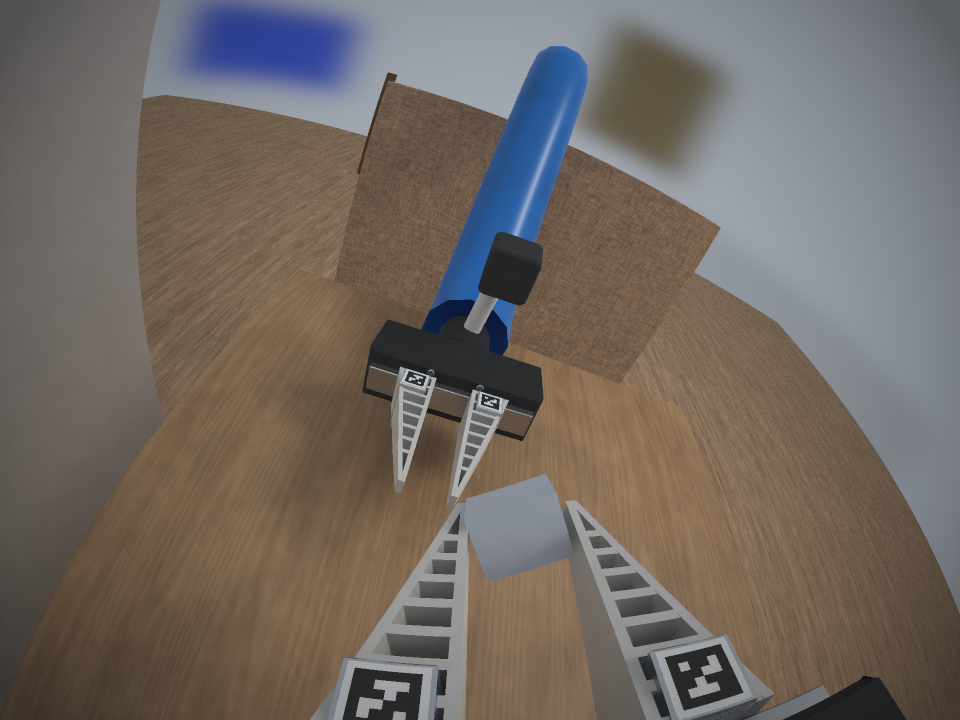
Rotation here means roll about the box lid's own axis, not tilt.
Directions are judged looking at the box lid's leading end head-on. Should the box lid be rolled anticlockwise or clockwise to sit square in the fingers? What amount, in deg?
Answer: Anticlockwise, 18°
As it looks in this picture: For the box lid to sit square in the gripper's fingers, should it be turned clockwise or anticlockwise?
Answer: Clockwise
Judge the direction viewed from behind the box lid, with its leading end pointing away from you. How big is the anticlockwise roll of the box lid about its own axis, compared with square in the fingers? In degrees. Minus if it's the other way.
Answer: 18
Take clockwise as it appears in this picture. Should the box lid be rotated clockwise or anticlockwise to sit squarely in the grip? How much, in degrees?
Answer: Clockwise, 18°
